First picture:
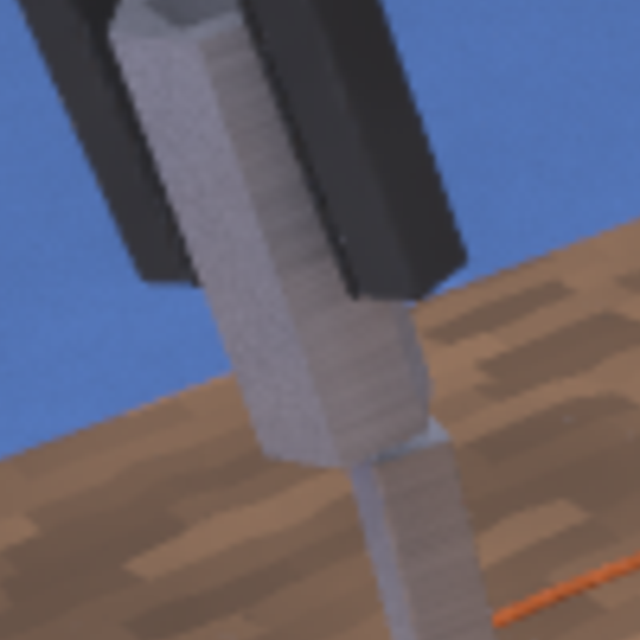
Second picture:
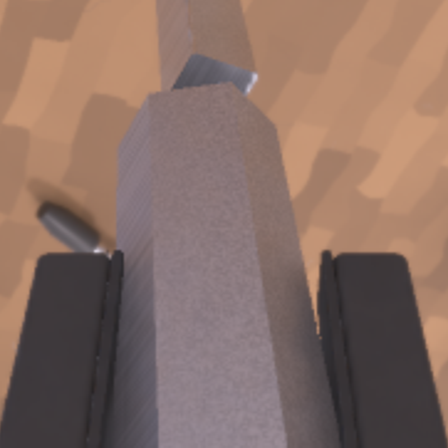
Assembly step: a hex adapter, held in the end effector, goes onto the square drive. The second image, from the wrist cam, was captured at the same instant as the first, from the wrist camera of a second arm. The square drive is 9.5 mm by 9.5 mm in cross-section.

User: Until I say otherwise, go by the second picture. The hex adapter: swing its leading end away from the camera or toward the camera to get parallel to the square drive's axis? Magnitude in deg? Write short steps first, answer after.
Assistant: Leading end at (196, 134)
30 mm back along its center line: (221, 394)
If it were straight, that would be at (224, 378)
The difference has a component of 15.9 px away from the camera
At about 6.67 px/mm, that's 15.9 / 6.67 = 2.4 mm
Its back end leans asin(2.4 / 30) = 5° that way, so its leading end points toward the camera
Answer: Away, 5°

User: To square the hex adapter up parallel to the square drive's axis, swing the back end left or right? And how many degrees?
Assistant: Right, 1°

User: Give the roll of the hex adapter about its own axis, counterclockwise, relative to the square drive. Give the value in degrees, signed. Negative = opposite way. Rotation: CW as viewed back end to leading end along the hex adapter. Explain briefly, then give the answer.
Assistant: Across its leading end, its midline runs from (132, 119) to (257, 149)
Matched to the square drive, that would run from (133, 117) to (256, 151)
So it's rolled about 2° counterclockwise
Answer: 2

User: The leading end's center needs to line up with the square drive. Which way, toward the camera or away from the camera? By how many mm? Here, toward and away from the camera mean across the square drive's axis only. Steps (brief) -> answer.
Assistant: The second picture: leading end at (196, 134), square drive at (209, 91)
The first picture: leading end at (350, 420), square drive at (394, 435)
Let g be the gap along the axis, d the offset away from the second picture's camera, and s the offset to the right in the second picture
s ≈ -2.3 mm
In the second picture it looks 5.0 mm out along the axis: 0.67 g + 0.74 d + 0.01 s = 5.0
In the first picture it looks 2.4 mm out along the axis: 0.89 g - 0.35 d - 0.29 s = 2.4
Solving: g = 3.4 mm, d = 3.7 mm
Answer: Toward, 3.7 mm
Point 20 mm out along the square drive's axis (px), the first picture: (352, 261)
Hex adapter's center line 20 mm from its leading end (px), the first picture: (293, 249)
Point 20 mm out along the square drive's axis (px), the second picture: (228, 223)
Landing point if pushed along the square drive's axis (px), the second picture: (194, 115)
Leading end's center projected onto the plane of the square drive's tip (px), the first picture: (357, 448)

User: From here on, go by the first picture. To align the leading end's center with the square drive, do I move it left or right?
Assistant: Right

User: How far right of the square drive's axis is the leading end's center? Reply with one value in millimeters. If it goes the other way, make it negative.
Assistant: -4.2
